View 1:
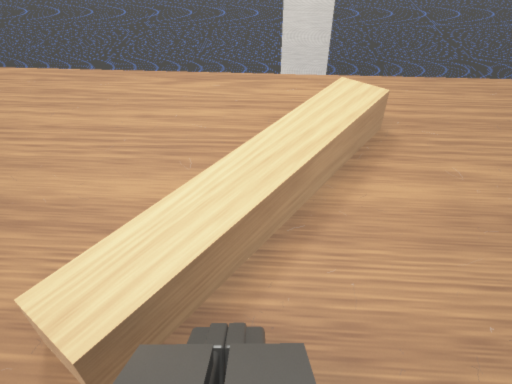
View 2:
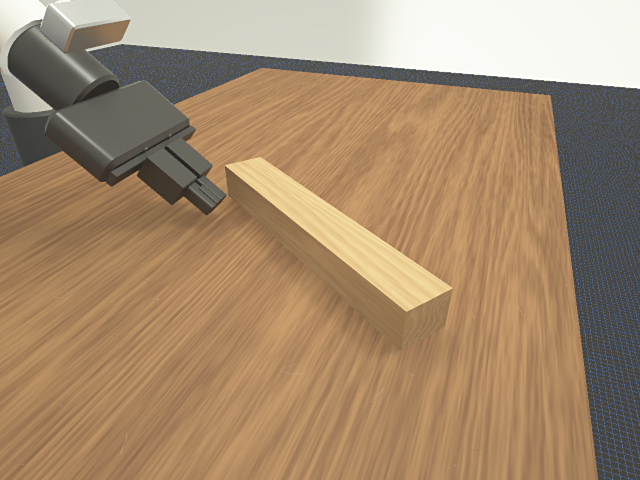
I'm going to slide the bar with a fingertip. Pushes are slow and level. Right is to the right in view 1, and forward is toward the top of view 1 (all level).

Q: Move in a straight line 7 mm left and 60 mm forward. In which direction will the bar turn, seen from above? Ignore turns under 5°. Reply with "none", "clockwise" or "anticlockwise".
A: clockwise

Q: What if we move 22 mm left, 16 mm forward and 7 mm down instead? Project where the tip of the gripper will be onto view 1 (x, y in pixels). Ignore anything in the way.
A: [178, 314]
